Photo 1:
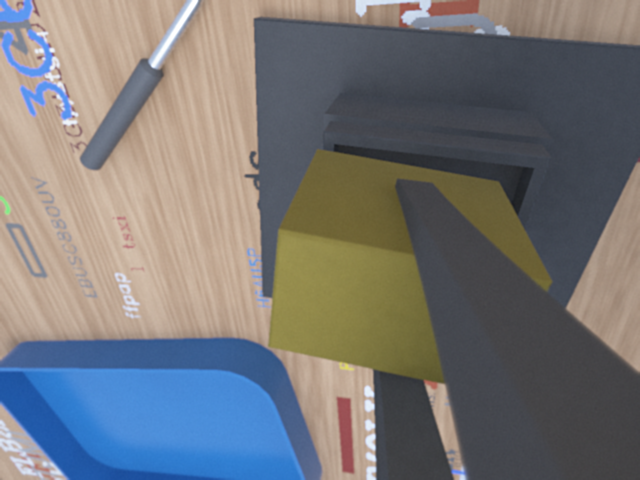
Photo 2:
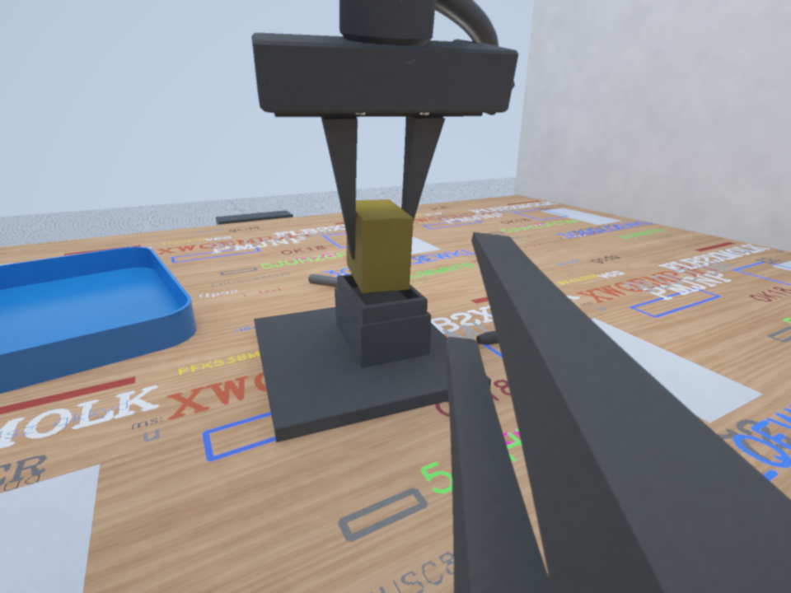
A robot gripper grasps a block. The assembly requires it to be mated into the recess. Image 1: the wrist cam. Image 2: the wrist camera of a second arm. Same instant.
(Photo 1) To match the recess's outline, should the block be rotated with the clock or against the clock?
against

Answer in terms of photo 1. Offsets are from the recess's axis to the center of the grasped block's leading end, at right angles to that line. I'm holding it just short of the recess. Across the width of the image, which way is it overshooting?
To the left.

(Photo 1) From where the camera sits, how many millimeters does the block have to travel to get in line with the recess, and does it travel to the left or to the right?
7.3 mm, to the right

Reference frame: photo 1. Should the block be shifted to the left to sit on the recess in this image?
No

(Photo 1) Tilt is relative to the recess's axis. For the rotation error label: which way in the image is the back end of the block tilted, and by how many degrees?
Right, 3.2°

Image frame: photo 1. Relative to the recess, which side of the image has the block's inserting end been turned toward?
Left

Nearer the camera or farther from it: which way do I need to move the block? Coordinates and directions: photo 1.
Farther from it.

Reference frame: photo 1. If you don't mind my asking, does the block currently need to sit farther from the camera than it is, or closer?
farther

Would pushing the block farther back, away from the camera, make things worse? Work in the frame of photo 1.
No
